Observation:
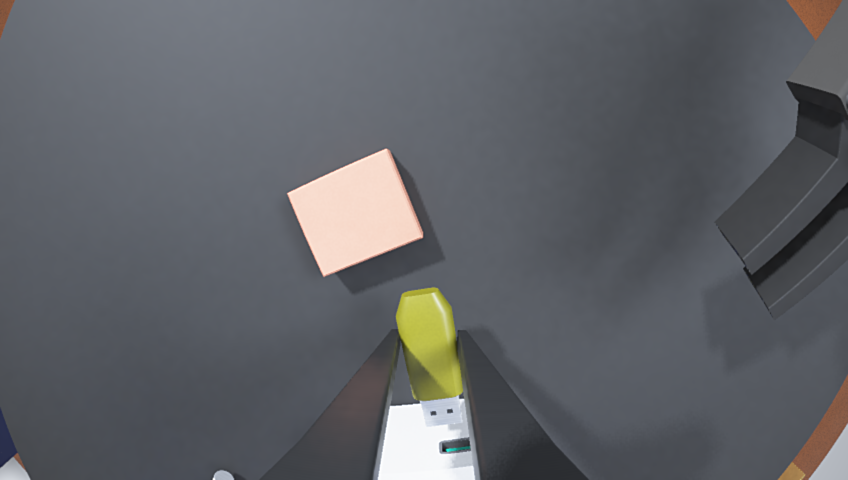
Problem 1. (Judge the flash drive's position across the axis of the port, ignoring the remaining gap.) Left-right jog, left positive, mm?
-4.2 mm
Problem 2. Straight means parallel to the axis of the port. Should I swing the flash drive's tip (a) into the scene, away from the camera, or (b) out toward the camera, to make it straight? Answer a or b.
a
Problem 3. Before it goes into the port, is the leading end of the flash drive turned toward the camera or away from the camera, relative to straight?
toward
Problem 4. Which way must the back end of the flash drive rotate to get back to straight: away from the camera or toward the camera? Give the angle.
Toward the camera, 2°
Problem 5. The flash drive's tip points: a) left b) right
b
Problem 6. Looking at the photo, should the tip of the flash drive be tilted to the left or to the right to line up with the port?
To the left.
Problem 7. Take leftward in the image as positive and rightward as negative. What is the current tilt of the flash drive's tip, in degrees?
-2°
